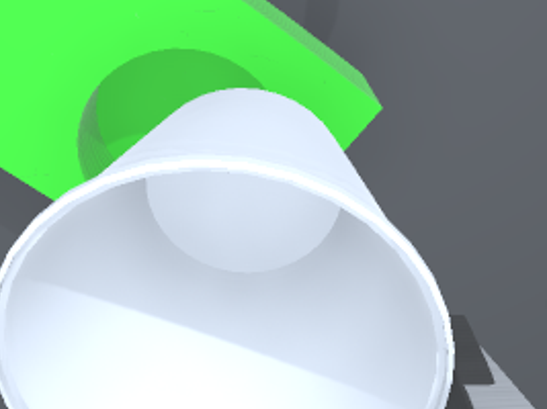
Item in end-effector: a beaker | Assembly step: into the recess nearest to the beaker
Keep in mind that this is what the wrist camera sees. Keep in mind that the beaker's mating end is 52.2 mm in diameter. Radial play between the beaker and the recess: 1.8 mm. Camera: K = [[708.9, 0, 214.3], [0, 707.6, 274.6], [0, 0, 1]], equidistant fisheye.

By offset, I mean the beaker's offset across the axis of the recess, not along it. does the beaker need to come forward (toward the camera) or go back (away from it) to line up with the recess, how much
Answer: forward, 4.1 mm

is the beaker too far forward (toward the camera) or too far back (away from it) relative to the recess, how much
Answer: too far back, 4.1 mm

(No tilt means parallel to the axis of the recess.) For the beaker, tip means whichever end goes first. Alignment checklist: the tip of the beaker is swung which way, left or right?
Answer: right

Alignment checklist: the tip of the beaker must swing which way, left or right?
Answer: left

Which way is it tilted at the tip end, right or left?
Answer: right

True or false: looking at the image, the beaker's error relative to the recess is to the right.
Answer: True

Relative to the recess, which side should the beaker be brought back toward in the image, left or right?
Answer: Left

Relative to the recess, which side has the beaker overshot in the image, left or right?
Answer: Right
